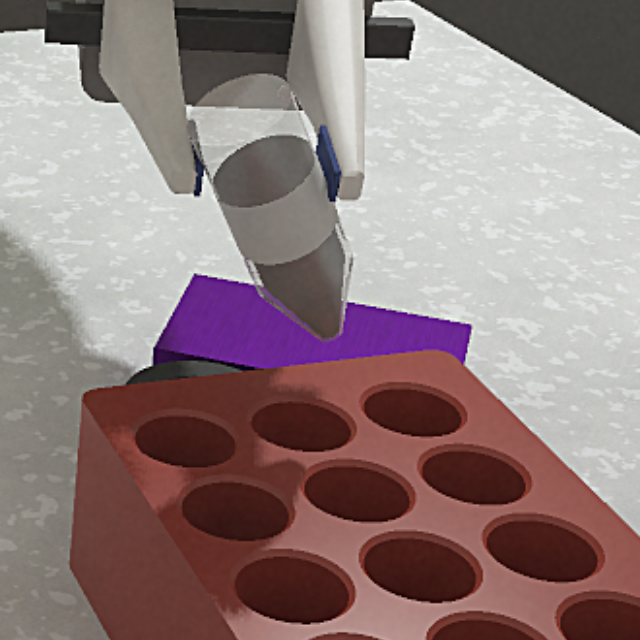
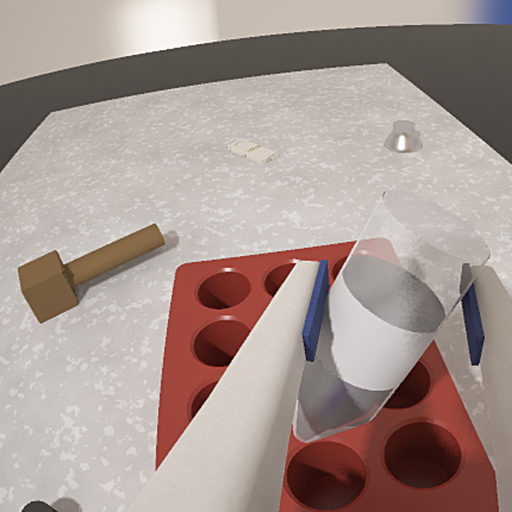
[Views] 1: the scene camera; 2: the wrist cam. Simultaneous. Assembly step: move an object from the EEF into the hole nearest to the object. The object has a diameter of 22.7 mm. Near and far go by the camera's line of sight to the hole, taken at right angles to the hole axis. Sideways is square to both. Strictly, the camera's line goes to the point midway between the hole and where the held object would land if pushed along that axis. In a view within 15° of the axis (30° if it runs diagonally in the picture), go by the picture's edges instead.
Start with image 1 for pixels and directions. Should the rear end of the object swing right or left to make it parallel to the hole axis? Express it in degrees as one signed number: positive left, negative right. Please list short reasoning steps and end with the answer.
Tip at (330, 333)
50 mm back along its center line: (262, 168)
If it were straight, that would be at (363, 127)
The difference has a component of 92.2 px left
At about 4.73 px/mm, that's 92.2 / 4.73 = 19.5 mm
Its rear end leans asin(19.5 / 50) = 23° that way, so its tip points right
=> -23

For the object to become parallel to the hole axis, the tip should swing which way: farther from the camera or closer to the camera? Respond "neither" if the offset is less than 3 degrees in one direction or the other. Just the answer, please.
closer

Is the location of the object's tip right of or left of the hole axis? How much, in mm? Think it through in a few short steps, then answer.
Tip at (330, 333), hole at (301, 422)
Gap along the axis ≈ 24.5 mm
Pushed straight in, it lands at (315, 424)
Its miss has a component of 13.5 px right
Scale that way ≈ 4.25 px/mm
Offset = 13.5 / 4.25 = 3.2 mm
=> 3.2 mm right
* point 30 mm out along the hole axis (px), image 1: (319, 310)
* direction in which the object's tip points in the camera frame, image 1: [0.39, 0.64, 0.66]
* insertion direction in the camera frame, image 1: [-0.05, 0.84, 0.55]
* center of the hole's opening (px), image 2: (325, 473)
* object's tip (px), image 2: (303, 433)
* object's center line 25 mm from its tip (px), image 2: (343, 373)
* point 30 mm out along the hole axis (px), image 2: (313, 426)
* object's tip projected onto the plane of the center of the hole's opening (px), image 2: (315, 470)

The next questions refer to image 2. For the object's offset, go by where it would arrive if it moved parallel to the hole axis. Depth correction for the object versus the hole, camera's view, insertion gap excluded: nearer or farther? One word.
nearer

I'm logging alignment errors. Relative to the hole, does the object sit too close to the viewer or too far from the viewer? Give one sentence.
It sits too far from the viewer.

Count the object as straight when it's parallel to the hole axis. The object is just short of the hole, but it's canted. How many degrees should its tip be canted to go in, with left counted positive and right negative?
-29°

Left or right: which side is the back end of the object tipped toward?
Right
